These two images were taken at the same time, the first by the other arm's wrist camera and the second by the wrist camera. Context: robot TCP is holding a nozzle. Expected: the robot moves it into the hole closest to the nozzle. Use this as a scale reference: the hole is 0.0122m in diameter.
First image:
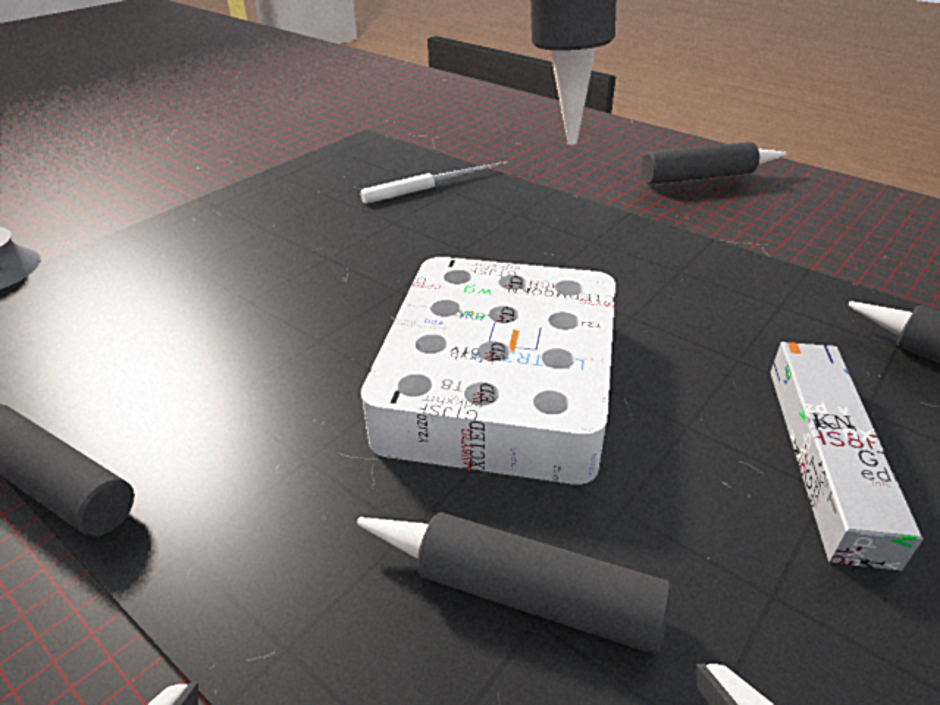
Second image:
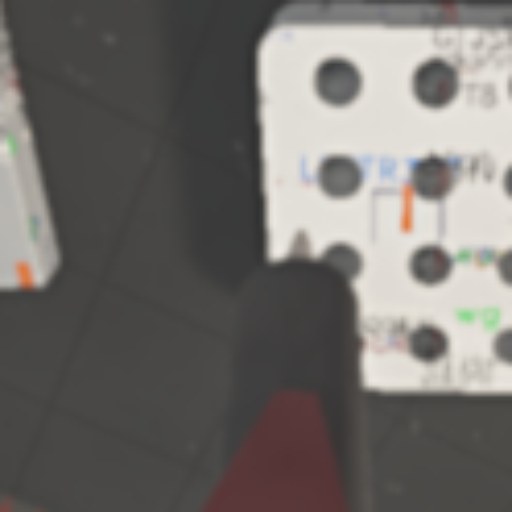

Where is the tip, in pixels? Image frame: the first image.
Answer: (572, 143)
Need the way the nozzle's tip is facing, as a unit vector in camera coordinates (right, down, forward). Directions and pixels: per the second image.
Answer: [-0.06, -0.62, 0.78]
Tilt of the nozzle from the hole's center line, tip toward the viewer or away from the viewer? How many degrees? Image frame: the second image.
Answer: toward, 3 degrees
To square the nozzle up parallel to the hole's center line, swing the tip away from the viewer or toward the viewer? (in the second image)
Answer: away
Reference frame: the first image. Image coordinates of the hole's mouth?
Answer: (551, 402)
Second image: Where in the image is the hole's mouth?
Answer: (337, 82)
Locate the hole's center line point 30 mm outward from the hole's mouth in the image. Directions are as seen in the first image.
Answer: (557, 329)
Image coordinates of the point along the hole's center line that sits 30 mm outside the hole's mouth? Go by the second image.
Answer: (327, 123)
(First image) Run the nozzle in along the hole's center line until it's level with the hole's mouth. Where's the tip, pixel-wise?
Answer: (550, 401)
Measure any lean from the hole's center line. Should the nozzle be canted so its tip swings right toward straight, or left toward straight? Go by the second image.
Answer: Right
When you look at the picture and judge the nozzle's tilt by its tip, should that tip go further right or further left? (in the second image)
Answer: The tip should go further right.
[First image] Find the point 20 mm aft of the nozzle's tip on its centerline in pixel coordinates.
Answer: (572, 57)
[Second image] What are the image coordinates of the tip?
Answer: (301, 234)
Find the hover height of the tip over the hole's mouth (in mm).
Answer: 88 mm
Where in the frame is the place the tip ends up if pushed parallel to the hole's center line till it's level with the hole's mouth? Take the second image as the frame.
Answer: (339, 83)
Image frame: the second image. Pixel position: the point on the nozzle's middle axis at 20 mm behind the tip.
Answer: (299, 296)
